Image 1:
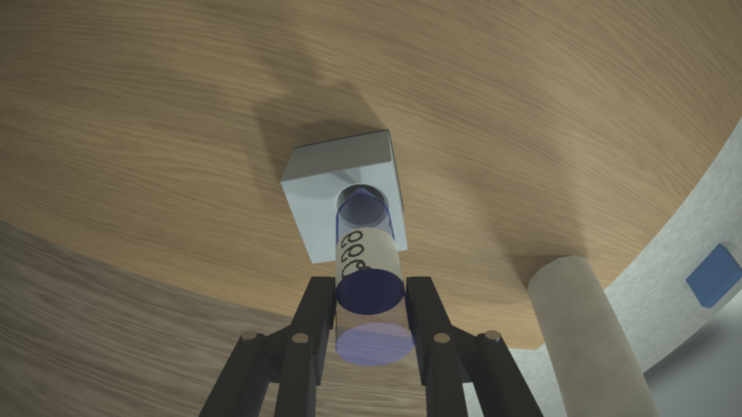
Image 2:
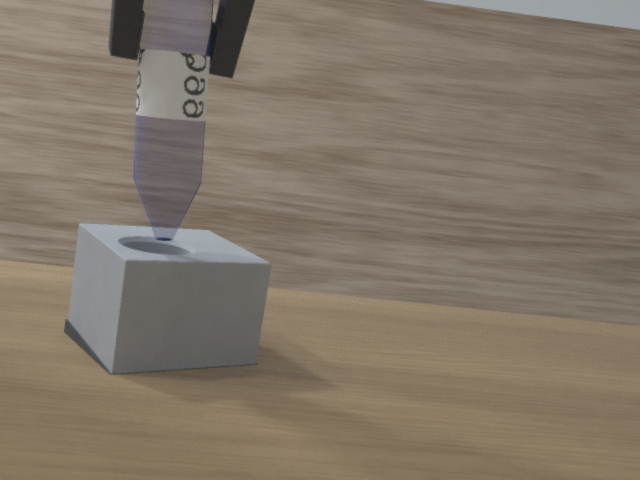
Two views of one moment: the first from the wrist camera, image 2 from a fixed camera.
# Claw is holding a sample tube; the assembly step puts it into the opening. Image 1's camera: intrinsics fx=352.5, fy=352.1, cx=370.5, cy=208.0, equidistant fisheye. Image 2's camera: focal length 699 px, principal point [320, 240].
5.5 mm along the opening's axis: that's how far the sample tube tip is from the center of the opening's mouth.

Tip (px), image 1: [360, 193]
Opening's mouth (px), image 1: [360, 207]
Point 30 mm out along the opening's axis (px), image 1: [359, 239]
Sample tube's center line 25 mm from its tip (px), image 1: [363, 219]
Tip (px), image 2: [164, 239]
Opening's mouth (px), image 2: [157, 245]
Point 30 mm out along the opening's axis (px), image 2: [166, 175]
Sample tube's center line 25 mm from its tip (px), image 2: [167, 177]
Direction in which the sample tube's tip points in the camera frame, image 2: [-0.10, 0.98, 0.19]
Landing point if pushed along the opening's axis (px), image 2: [162, 252]
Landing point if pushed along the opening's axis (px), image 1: [361, 187]
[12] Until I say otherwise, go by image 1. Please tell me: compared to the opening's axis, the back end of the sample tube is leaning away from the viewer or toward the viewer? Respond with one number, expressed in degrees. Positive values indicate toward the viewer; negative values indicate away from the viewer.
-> 0
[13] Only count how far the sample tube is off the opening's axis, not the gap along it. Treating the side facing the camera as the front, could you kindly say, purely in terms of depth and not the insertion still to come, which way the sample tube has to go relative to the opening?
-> Toward the back
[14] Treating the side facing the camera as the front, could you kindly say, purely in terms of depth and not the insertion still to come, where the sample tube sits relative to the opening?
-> In front of it
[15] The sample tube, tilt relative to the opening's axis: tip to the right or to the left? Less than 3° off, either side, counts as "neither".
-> Left
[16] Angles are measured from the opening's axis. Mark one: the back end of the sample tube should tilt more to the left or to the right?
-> left
